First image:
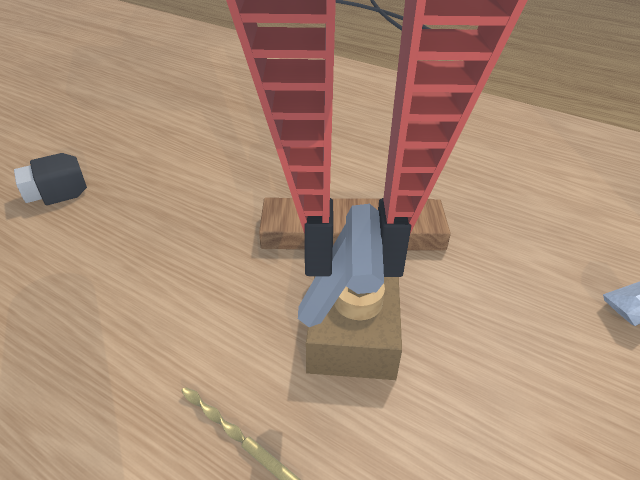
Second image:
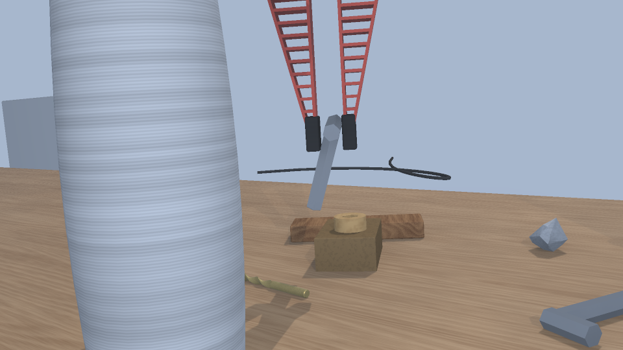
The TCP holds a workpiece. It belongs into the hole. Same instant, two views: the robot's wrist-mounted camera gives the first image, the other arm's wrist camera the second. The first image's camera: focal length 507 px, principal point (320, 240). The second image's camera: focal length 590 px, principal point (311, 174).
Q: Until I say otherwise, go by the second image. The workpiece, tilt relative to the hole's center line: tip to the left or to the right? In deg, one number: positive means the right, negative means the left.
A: -16
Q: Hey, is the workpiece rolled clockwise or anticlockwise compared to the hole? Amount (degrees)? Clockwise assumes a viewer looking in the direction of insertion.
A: Anticlockwise, 4 degrees
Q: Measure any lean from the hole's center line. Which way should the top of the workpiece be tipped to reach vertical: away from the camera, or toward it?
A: away
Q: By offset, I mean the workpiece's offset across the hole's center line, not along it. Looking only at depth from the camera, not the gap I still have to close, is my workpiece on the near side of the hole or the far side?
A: It's on the near side.
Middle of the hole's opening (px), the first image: (359, 286)
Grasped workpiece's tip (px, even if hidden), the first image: (309, 315)
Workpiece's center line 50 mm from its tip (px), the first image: (366, 222)
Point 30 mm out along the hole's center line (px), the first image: (365, 224)
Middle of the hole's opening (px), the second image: (349, 215)
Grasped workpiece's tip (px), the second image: (314, 207)
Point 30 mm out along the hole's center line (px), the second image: (347, 164)
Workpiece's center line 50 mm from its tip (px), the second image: (335, 120)
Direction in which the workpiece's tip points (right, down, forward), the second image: [-0.22, 0.92, 0.34]
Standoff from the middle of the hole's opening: 9.8 mm
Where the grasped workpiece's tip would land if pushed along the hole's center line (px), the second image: (315, 225)
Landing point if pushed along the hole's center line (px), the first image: (309, 334)
